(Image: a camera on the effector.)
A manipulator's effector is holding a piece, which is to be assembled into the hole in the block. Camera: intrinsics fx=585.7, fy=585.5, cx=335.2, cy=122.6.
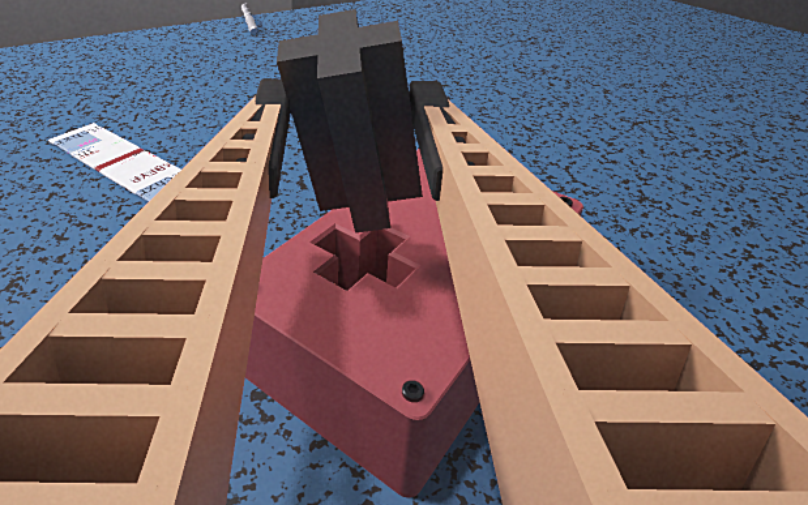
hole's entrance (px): [363, 253]
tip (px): [369, 192]
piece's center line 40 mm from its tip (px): [344, 73]
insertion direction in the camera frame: [-0.02, 0.90, 0.44]
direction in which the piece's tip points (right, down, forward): [0.18, 0.78, 0.60]
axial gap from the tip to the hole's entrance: 20.7 mm
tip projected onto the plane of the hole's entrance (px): [366, 251]
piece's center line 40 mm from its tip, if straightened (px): [376, 56]
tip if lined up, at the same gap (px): [366, 193]
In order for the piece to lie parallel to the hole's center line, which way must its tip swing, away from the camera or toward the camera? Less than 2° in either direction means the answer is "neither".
toward
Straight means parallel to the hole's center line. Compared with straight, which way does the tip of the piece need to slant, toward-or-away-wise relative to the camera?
Toward the camera
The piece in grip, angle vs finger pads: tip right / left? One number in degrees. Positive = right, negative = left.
11.4
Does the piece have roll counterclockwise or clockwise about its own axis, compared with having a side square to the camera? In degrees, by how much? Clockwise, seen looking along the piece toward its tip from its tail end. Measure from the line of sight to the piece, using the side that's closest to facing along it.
clockwise, 4.9°
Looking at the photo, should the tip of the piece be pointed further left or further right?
It should be pointed further left.
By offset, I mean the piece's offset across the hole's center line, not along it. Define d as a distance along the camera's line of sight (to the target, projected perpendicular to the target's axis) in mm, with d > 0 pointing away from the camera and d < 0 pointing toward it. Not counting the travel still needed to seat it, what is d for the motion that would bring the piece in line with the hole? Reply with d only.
-1.0
